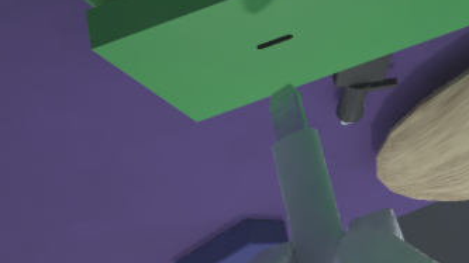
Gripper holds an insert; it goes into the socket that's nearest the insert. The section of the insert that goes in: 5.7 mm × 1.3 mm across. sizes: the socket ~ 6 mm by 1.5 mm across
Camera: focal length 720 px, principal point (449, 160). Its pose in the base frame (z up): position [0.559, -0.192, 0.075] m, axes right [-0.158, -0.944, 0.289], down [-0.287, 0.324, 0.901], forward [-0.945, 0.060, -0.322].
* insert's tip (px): (281, 89)
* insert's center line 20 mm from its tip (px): (312, 215)
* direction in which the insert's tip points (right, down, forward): [-0.29, -0.90, 0.32]
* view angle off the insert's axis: 62°
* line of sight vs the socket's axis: 59°
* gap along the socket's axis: 0.96 cm
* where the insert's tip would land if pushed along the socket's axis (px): (268, 34)
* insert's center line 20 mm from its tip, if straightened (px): (312, 215)
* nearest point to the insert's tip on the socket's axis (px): (288, 95)

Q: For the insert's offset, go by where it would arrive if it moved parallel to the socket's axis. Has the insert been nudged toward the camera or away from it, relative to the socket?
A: Toward it

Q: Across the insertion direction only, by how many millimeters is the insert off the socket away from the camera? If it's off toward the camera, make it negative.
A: -2.3 mm

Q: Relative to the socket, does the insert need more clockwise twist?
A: Yes.

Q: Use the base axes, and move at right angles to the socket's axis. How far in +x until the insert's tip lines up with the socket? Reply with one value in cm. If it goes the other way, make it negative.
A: -0.24

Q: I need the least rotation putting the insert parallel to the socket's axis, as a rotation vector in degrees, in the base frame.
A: [0, 0, 0]

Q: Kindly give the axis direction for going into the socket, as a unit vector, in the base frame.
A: [0.00, 0.00, -1.00]
